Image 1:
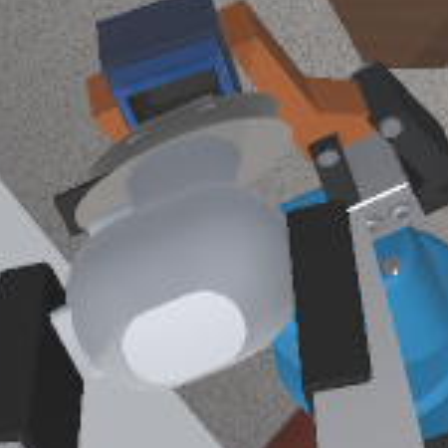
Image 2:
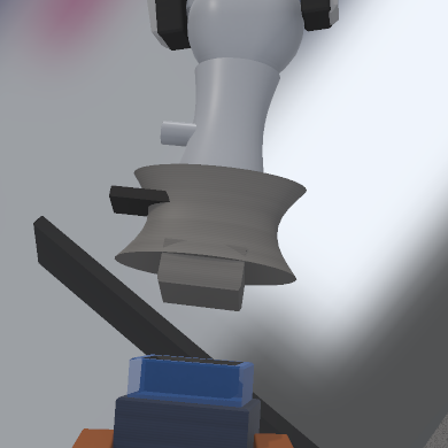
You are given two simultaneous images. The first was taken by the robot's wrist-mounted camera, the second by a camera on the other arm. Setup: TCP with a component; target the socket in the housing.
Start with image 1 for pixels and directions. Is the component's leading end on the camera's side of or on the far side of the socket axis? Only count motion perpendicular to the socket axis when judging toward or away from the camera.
camera's side
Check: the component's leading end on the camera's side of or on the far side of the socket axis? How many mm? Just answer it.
camera's side, 2 mm
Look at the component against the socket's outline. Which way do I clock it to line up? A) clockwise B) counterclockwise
A
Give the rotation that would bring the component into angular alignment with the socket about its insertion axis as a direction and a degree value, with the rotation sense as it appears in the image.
clockwise 5 deg
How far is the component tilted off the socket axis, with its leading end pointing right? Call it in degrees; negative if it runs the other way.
2
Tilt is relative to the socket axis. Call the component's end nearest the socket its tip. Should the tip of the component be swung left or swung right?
It should be swung left.
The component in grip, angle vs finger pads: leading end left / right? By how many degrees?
left, 8°
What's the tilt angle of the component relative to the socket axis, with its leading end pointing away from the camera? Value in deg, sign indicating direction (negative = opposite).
24
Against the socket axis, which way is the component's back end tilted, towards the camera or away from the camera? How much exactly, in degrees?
towards, 24°
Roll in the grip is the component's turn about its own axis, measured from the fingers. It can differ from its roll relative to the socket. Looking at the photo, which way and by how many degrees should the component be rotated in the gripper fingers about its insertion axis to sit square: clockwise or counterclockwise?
clockwise, 9°
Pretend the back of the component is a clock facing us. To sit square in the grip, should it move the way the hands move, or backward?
It should move the way the hands move, 9°.
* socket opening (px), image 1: (178, 106)
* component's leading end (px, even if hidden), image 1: (182, 135)
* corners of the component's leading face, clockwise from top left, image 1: (132, 128), (210, 94), (231, 142), (154, 175)
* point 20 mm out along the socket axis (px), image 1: (193, 176)
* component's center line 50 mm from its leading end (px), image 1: (183, 234)
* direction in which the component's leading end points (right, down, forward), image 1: [-0.03, -0.34, 0.94]
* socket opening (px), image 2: (194, 360)
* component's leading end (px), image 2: (199, 296)
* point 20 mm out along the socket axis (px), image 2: (201, 248)
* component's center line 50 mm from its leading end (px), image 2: (236, 80)
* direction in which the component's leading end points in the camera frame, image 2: [-0.16, 0.88, -0.44]
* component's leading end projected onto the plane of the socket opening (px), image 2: (195, 359)
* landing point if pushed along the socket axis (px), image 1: (174, 97)
